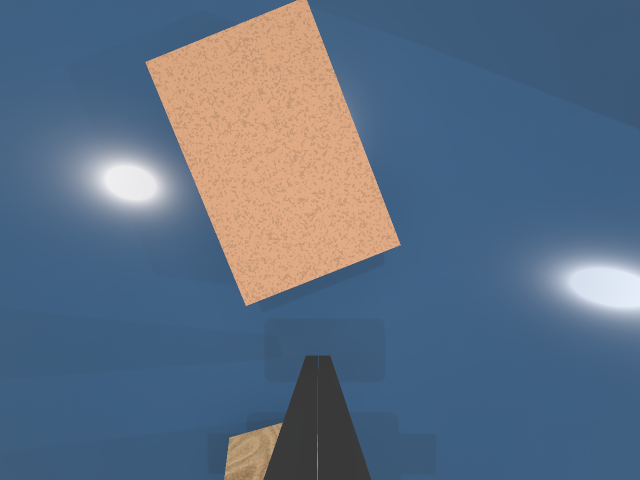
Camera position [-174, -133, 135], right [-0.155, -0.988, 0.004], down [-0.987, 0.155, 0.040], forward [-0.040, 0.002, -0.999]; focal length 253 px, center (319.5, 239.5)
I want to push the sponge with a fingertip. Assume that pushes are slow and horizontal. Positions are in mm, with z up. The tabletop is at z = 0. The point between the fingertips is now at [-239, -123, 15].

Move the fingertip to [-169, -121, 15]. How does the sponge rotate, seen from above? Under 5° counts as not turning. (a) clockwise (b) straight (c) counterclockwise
b
